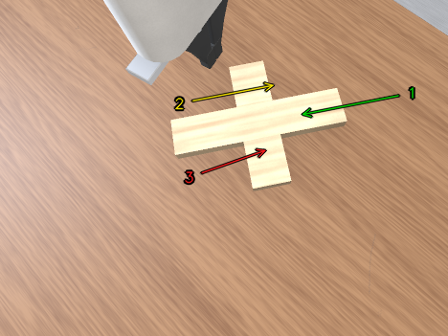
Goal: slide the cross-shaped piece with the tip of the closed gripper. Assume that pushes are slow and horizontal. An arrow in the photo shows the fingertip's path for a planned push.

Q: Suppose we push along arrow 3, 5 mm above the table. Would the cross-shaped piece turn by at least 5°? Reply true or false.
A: true

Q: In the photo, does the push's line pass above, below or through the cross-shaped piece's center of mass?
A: Below it

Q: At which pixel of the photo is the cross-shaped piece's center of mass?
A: (258, 123)

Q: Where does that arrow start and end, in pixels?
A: From (201, 172) to (264, 150)
